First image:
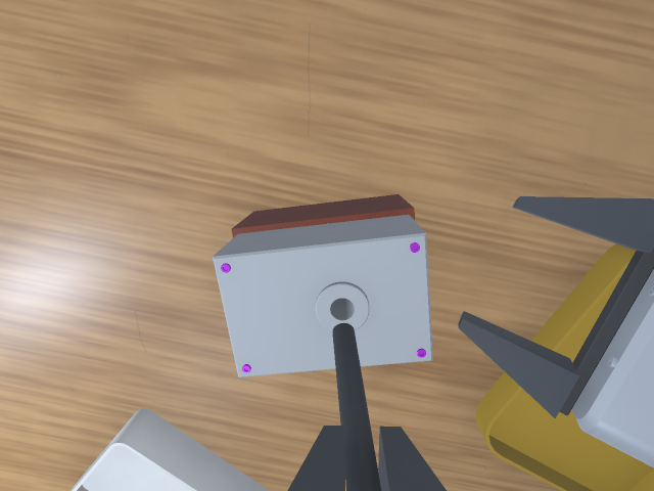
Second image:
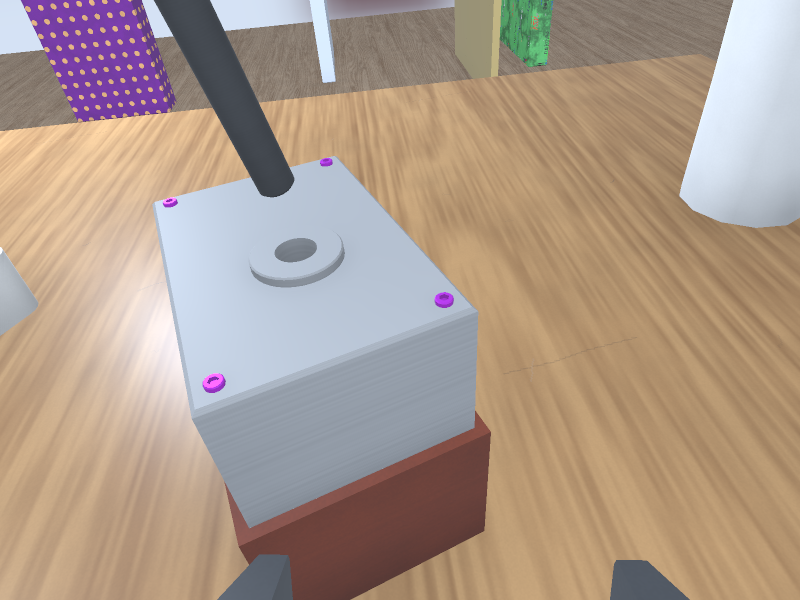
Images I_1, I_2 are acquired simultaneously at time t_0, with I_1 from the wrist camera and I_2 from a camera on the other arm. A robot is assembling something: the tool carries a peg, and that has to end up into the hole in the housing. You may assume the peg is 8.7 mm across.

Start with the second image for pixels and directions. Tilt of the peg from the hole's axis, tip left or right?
Right
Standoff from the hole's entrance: 18 mm
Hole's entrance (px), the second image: (295, 249)
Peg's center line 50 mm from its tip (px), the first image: (358, 450)
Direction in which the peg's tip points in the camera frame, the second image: [0.24, 0.65, 0.72]
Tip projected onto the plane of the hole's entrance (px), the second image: (293, 250)
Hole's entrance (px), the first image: (342, 309)
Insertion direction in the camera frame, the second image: [0.07, 0.77, 0.64]
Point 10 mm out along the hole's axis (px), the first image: (342, 319)
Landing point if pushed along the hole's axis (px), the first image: (342, 310)
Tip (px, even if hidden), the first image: (343, 330)
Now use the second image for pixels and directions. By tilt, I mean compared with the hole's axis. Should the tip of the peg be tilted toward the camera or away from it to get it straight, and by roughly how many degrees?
Toward the camera, 5°
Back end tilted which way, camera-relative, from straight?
Toward the camera.
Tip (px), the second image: (278, 187)
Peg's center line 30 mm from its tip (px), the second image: (213, 60)
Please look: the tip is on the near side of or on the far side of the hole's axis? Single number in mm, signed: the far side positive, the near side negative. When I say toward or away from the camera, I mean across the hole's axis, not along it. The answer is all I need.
0
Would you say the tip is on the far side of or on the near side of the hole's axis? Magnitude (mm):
0 mm
